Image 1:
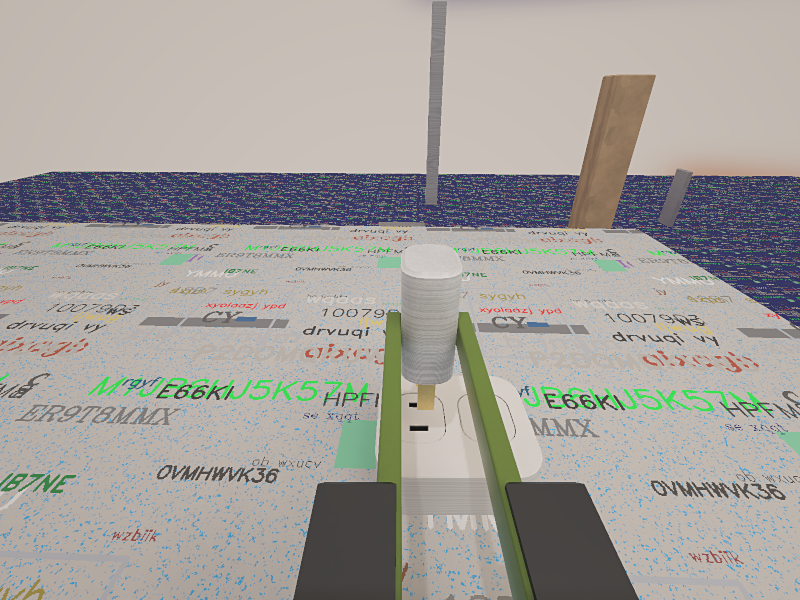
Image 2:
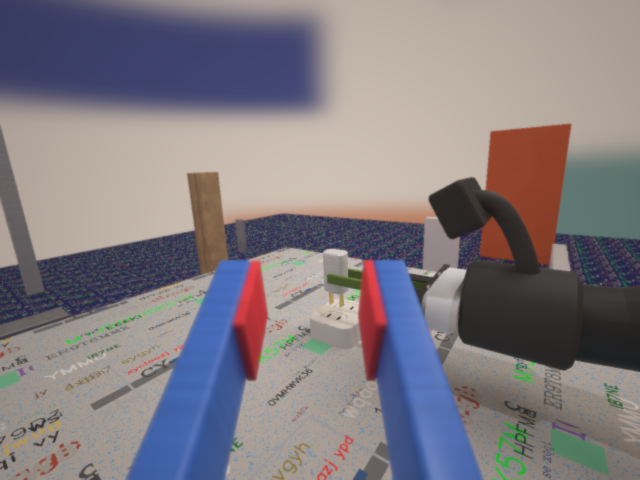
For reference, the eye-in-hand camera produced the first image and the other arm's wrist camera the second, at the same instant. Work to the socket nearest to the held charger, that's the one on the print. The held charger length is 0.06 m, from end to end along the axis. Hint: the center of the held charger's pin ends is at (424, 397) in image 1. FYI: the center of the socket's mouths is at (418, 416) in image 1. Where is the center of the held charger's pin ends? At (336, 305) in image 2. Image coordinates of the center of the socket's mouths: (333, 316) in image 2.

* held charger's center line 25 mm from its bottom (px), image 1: (426, 346)
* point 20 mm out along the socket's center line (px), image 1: (419, 379)
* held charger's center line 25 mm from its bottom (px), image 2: (336, 283)
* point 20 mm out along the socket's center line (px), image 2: (333, 299)
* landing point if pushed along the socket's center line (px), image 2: (337, 316)
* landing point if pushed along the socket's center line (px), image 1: (423, 421)

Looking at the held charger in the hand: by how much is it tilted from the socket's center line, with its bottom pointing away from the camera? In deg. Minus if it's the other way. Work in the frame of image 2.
0

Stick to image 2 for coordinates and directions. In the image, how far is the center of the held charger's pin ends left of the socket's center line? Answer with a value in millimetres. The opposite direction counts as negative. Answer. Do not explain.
-3.3

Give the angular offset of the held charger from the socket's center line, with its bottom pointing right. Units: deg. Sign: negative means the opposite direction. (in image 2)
0
